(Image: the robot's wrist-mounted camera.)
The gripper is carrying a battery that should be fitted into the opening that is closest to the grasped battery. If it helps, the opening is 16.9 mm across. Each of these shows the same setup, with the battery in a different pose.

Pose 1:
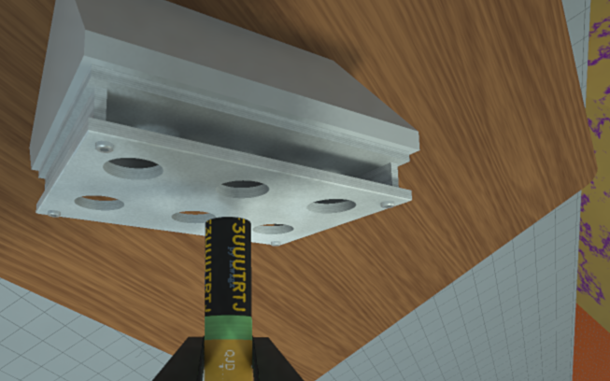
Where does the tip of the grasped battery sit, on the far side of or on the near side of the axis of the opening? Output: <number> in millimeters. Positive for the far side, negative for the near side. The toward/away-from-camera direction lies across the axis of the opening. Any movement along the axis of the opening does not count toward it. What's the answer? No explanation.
-0.5
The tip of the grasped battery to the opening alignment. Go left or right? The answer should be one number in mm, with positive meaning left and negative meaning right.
-4.5
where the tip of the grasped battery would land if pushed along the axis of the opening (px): [228, 189]

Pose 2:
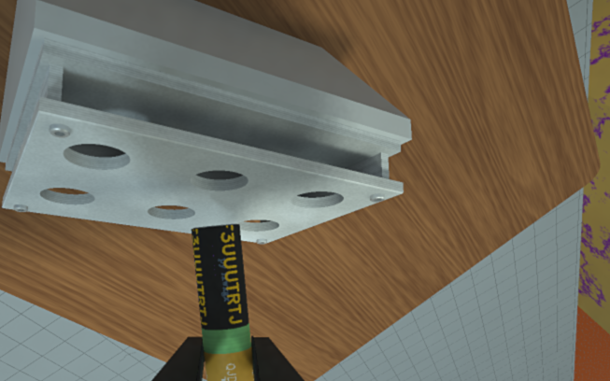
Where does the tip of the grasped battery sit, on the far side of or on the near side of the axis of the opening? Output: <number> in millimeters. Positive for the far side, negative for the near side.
2.9
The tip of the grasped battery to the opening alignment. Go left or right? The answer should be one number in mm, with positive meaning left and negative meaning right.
-1.1
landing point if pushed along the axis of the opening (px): [215, 184]

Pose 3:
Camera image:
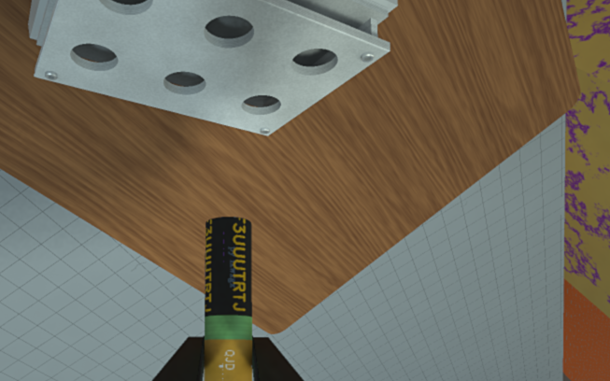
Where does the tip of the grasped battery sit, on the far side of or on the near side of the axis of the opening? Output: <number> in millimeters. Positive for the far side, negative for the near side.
0.0
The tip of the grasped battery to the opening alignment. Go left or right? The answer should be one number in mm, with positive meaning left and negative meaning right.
0.0
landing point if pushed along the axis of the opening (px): [228, 32]

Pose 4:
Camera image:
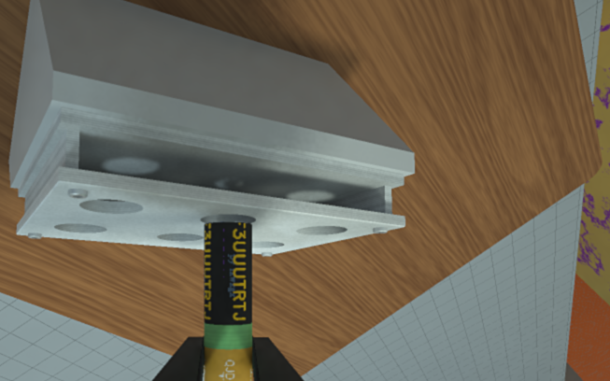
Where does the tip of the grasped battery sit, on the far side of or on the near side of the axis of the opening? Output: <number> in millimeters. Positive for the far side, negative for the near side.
-2.1
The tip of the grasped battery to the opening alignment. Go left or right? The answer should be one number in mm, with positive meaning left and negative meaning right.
0.0
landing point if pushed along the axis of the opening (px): [228, 218]

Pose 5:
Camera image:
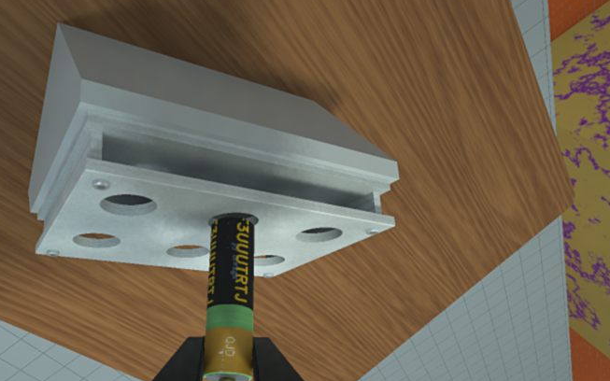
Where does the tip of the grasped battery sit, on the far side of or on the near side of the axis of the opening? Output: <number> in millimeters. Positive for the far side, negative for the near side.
-0.7
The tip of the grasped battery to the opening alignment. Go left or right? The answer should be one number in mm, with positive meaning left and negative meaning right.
-0.1
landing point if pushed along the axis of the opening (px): [232, 221]

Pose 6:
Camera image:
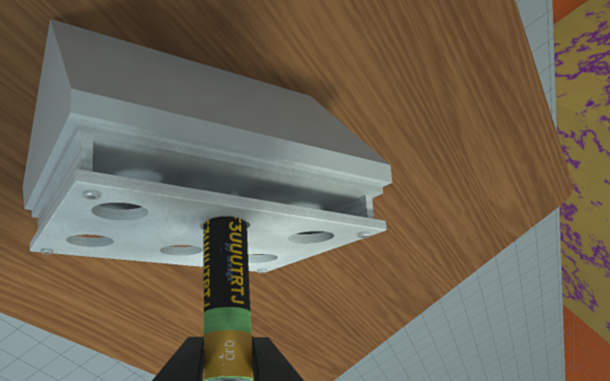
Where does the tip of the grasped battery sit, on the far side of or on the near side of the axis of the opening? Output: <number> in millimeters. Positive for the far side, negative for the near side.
-4.6
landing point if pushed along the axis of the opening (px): [224, 221]

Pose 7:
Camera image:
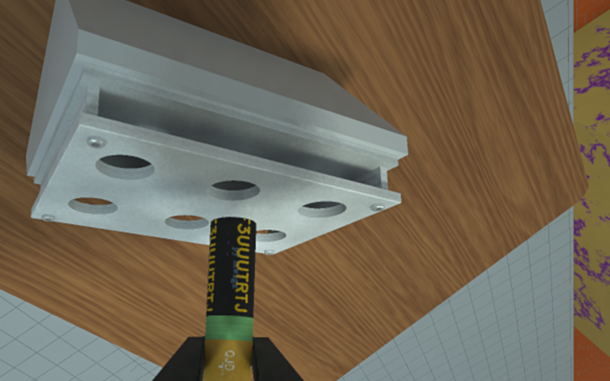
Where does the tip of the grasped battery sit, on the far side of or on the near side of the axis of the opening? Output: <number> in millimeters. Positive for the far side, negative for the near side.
-2.4
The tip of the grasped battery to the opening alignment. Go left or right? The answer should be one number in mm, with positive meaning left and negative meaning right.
0.0
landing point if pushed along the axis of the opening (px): [233, 188]
